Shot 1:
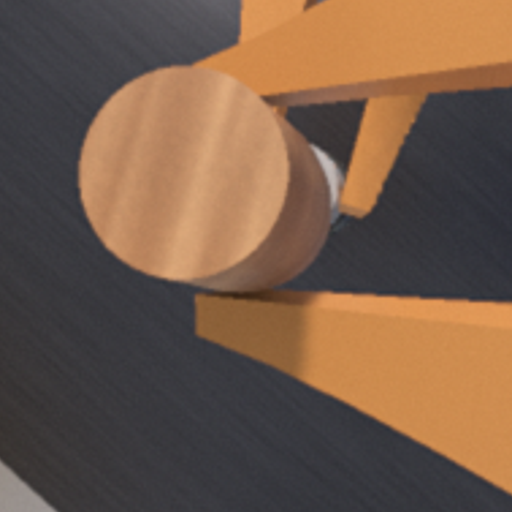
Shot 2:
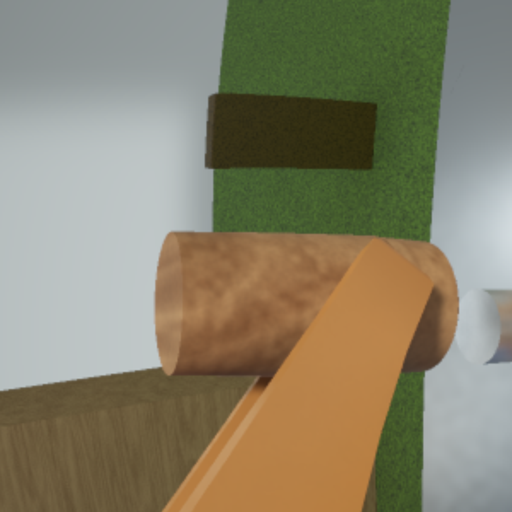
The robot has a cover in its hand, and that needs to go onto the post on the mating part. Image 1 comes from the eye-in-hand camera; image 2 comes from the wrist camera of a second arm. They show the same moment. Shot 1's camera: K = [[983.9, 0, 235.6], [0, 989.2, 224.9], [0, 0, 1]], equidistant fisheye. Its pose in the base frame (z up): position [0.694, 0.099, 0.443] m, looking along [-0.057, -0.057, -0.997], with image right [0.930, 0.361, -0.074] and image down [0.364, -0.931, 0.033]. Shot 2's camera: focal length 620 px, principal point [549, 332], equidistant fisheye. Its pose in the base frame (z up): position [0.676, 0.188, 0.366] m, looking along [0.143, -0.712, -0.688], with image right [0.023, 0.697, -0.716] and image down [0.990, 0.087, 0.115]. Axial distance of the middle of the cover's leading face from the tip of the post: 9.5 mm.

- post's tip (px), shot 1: [291, 187]
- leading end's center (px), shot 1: [249, 206]
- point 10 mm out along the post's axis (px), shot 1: [283, 184]
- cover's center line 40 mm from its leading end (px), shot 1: [191, 176]
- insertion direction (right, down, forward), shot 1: [0.16, 0.00, 0.99]
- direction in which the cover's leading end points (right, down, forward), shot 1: [0.16, 0.06, 0.99]
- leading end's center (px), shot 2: [419, 306]
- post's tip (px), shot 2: [476, 326]
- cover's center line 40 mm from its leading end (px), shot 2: [198, 303]
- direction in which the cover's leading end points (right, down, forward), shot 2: [0.68, -0.01, 0.74]
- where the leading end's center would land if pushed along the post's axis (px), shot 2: [462, 306]
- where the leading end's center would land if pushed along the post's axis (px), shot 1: [258, 207]

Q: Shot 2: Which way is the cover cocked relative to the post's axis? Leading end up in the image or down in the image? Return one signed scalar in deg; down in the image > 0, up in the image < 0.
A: 0.9

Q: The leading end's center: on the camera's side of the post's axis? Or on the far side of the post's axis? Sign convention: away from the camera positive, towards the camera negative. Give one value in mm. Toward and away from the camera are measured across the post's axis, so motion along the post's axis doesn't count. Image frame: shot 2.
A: 4.3

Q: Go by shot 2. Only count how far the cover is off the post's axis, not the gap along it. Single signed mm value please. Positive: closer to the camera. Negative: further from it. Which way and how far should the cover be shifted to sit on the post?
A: 4.3

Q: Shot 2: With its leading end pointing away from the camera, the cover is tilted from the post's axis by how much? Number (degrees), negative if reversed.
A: 3.2

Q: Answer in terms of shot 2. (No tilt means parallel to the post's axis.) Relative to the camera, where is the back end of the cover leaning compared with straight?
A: Toward the camera

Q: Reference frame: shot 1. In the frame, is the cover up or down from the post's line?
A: It's down from the line in the frame.

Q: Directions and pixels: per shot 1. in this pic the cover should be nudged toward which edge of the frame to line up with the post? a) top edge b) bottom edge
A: a
